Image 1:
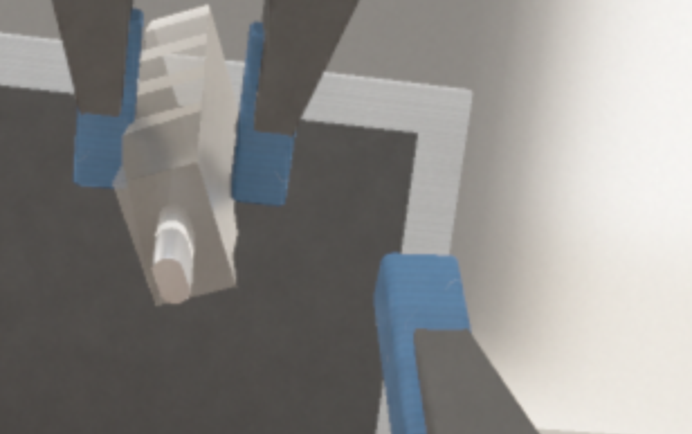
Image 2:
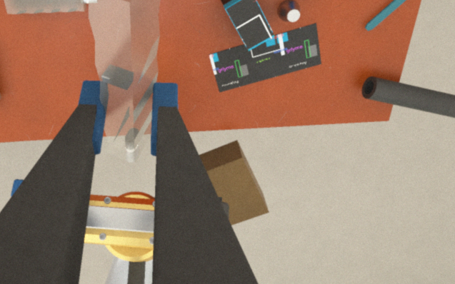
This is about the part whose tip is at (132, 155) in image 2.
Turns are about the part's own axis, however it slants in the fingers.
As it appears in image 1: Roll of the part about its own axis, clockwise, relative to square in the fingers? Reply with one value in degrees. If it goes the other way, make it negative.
-22.4

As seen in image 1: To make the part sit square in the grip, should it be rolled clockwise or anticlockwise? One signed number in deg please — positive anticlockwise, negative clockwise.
-22.4
